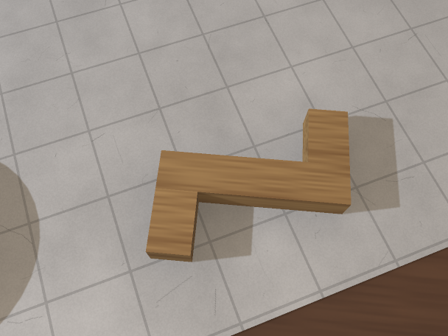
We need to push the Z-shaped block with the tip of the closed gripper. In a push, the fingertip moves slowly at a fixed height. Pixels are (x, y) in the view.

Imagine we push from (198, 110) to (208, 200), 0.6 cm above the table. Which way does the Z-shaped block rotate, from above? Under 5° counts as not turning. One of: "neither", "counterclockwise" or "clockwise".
counterclockwise
